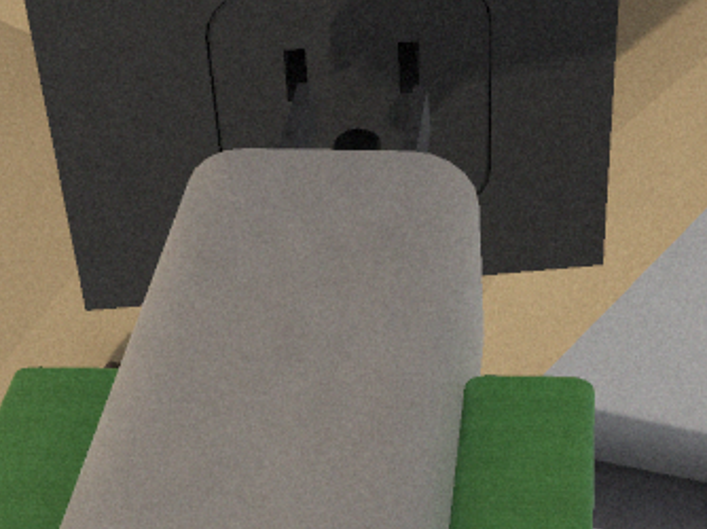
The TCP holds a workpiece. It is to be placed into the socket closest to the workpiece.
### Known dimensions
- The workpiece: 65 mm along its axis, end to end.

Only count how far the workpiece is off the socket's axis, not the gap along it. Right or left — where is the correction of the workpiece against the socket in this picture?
Left
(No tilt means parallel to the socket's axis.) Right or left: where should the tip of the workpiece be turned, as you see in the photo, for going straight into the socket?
left
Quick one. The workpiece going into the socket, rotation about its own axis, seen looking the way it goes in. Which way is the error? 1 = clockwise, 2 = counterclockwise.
2
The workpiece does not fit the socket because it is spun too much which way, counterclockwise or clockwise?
counterclockwise
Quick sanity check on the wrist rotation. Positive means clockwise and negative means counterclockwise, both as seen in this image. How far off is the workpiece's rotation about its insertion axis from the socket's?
-2°
